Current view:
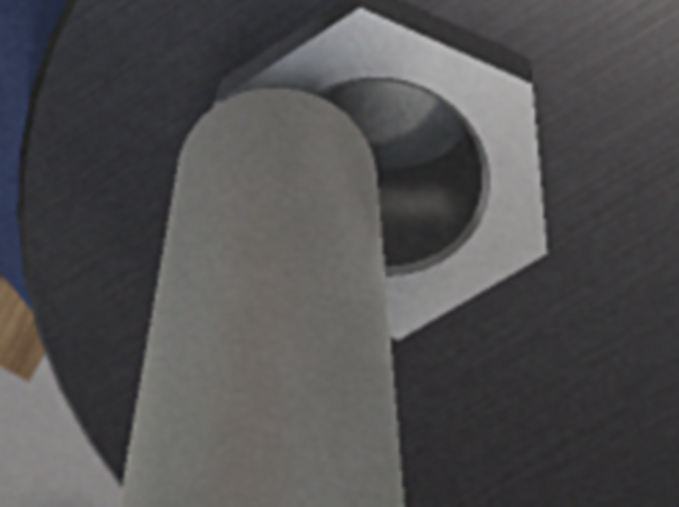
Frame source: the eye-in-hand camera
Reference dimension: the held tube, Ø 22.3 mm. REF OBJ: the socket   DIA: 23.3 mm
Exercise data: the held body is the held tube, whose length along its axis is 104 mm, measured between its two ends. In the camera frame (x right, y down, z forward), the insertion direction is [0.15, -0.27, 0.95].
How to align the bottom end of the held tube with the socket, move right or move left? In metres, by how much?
Right, 0.0113 m
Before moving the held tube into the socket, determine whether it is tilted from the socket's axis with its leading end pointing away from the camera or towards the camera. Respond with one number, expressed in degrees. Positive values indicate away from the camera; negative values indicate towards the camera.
1
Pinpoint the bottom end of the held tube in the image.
(276, 180)
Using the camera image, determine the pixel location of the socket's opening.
(379, 178)
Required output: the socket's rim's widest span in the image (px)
206 px
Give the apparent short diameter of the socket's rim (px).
184 px
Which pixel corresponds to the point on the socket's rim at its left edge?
(279, 158)
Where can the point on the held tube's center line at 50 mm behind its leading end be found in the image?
(264, 451)
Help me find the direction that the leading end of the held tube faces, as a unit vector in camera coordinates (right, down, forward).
[0.06, -0.26, 0.96]
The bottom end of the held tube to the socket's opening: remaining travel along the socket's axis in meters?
0.0043 m
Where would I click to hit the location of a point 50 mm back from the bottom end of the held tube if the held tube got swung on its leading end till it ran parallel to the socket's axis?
(209, 451)
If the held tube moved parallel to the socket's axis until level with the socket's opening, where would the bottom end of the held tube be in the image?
(280, 163)
